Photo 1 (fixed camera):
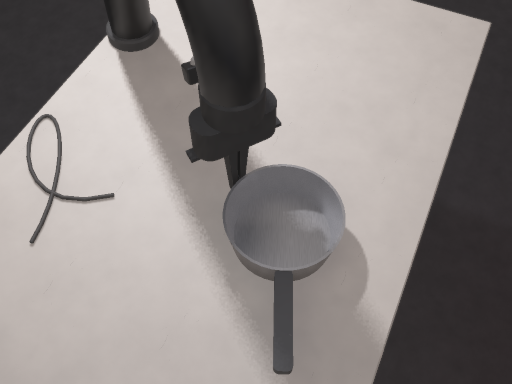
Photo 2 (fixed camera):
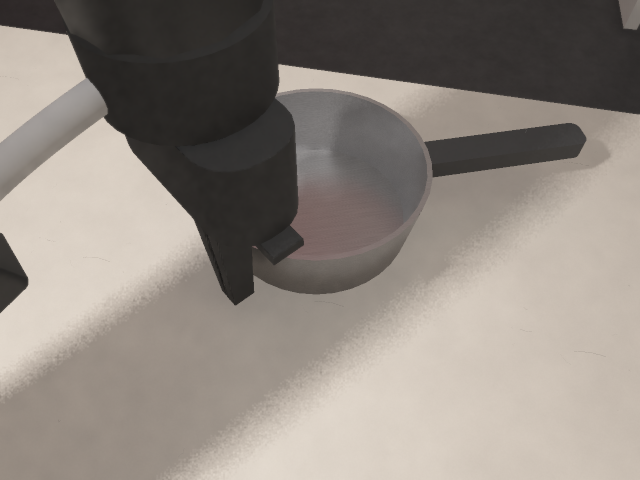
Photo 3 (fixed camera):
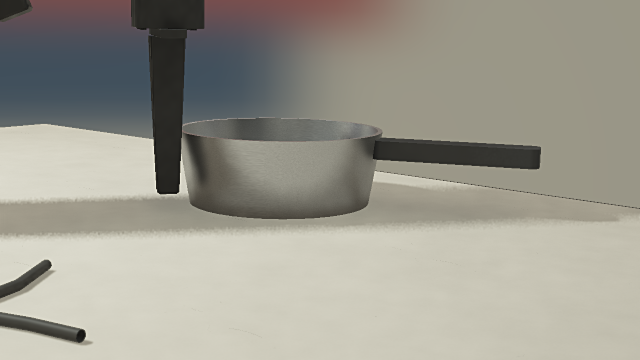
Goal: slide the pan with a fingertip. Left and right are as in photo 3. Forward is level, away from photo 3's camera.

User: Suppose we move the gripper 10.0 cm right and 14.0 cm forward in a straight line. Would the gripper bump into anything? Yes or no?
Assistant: Yes
